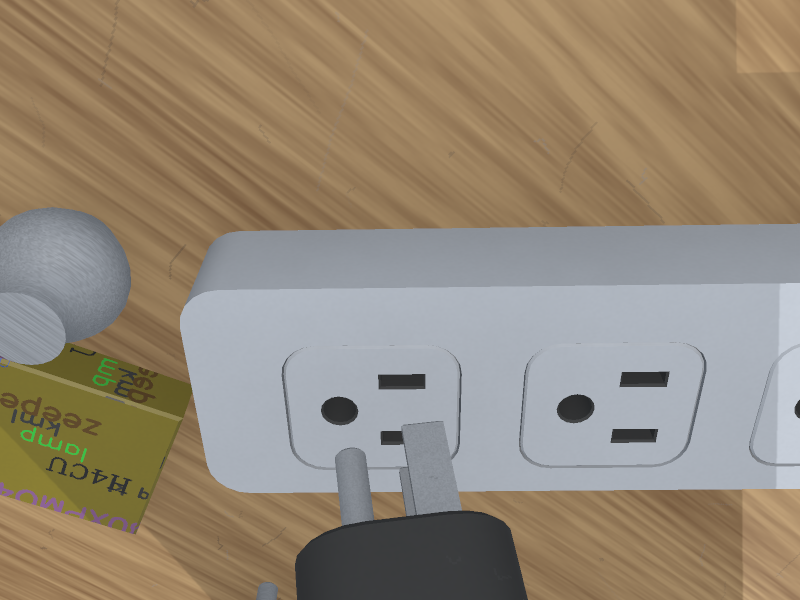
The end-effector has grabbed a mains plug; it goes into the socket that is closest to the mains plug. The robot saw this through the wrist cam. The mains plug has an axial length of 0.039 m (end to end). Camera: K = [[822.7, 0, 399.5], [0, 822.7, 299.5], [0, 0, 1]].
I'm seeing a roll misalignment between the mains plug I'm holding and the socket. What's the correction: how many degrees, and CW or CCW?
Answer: 1.5° CCW

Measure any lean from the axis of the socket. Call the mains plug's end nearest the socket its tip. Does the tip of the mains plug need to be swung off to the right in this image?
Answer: Yes.

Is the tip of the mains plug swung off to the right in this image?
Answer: No.

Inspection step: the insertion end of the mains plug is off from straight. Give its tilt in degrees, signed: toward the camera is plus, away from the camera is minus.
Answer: 16.0°

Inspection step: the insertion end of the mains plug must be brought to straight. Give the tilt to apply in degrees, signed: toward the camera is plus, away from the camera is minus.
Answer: -16.0°

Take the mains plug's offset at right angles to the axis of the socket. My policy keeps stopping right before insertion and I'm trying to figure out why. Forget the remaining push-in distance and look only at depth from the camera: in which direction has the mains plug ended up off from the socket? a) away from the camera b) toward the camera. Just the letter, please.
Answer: b

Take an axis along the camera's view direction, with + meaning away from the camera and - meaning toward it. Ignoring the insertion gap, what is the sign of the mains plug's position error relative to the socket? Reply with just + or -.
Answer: -

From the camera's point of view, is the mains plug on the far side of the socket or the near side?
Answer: The near side

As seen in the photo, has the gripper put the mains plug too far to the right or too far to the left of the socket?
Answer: It has put it too far to the right.
